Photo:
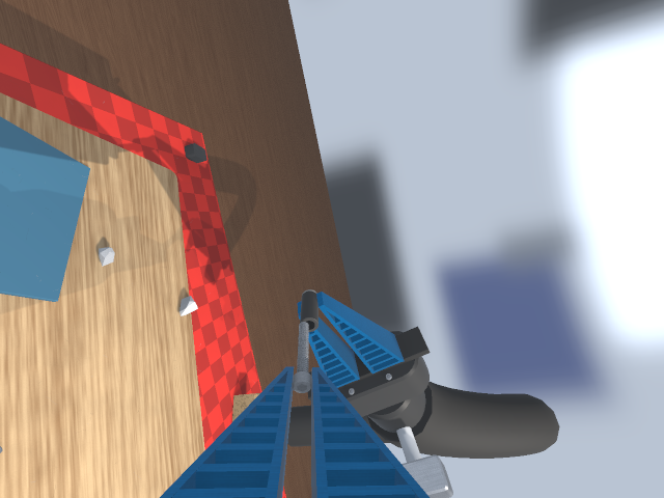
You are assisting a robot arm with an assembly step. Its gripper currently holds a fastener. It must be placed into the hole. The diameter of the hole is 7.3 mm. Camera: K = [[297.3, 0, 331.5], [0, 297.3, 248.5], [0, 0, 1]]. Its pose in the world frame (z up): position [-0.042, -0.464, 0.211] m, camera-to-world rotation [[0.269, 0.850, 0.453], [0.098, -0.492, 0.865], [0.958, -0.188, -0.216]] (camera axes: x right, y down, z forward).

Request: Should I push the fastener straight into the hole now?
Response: No. Move the fastener 3.3 mm right. Then push it straight in.

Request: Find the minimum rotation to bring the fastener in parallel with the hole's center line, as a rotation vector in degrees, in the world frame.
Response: [1, 0, 0]

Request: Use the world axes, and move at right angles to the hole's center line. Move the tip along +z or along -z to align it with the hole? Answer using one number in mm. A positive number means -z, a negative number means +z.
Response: -3.0

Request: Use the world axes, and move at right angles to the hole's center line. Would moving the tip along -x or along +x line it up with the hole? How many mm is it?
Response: +x, 1.3 mm

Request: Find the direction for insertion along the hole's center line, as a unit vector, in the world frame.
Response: [0.00, 0.99, -0.15]

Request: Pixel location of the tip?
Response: [303, 325]

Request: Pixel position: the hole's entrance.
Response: [309, 325]

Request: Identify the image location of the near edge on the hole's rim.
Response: [309, 320]

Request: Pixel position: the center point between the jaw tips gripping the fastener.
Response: [302, 378]

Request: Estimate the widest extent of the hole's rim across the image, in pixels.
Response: 12 px

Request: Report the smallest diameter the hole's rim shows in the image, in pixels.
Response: 9 px

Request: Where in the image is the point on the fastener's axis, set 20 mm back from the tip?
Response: [303, 350]

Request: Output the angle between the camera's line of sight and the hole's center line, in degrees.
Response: 42°

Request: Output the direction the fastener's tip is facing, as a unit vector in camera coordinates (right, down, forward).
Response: [-0.07, -0.46, 0.89]

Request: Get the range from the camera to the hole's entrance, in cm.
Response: 18.9 cm

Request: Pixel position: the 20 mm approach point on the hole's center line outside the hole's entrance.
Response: [308, 350]

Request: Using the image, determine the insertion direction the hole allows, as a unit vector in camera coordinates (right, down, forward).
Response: [-0.05, -0.46, 0.89]

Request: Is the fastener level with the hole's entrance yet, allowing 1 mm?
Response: yes

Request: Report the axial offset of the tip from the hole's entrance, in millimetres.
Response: 0.2 mm

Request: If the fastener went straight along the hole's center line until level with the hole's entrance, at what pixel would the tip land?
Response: [303, 324]

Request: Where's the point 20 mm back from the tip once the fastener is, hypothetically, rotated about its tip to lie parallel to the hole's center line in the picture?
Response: [302, 349]

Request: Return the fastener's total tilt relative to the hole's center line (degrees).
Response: 1°
